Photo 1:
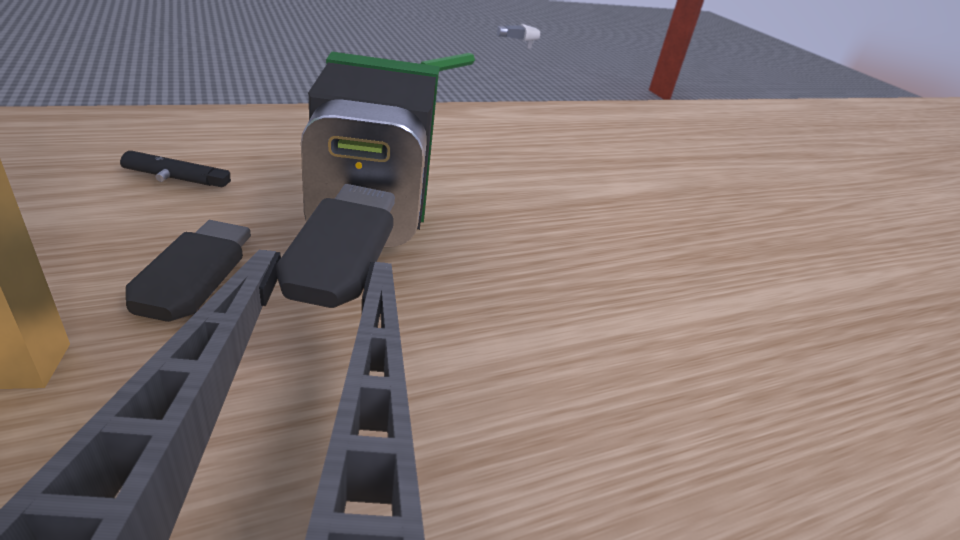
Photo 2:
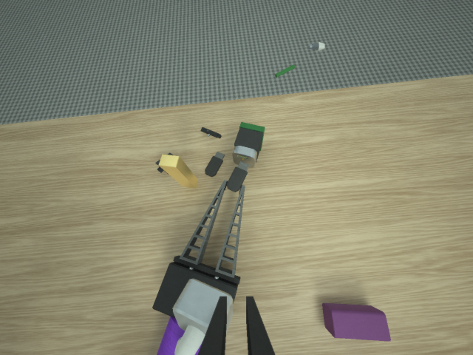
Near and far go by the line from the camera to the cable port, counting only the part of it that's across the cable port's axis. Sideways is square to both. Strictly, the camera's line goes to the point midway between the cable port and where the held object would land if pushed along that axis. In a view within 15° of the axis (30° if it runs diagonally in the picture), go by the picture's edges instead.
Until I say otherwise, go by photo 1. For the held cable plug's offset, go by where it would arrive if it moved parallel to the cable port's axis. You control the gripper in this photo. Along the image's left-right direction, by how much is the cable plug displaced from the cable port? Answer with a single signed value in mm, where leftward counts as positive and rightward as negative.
-7 mm
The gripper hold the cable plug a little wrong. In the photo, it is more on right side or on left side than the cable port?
Right side
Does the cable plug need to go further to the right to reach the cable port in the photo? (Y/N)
N
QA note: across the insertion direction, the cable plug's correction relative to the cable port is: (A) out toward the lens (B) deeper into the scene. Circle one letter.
A
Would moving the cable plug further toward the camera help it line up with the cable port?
Yes
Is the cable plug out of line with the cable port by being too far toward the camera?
No
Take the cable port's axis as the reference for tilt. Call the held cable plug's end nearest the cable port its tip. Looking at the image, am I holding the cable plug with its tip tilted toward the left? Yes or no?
No
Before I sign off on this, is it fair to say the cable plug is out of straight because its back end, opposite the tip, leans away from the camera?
Yes
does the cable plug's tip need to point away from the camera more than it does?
yes
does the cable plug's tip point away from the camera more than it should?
no
